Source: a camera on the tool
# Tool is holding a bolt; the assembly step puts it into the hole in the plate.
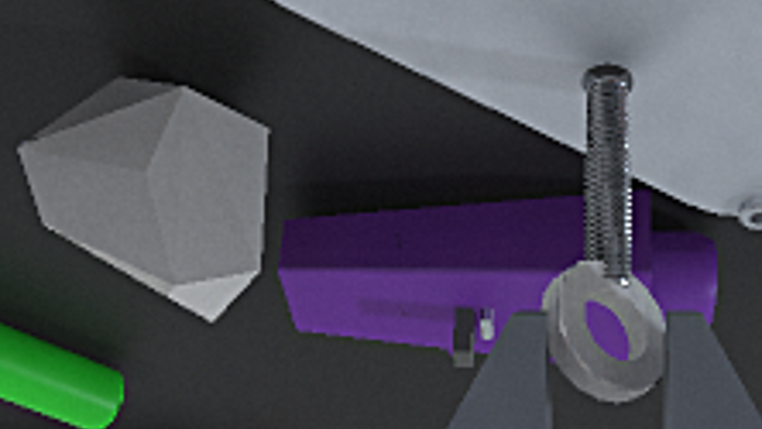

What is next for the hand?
It's lined up and straight, so push it straight in.
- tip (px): [607, 90]
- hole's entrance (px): [607, 82]
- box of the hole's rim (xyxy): [581, 64, 633, 99]
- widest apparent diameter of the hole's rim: 52 px
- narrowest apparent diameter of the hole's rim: 35 px
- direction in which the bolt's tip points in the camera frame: [0.00, -0.89, 0.45]
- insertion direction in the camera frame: [0.00, -0.89, 0.45]
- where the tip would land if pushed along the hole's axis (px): [607, 82]
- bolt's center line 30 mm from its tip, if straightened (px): [607, 312]
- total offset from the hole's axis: 0.0 mm
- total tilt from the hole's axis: 0°
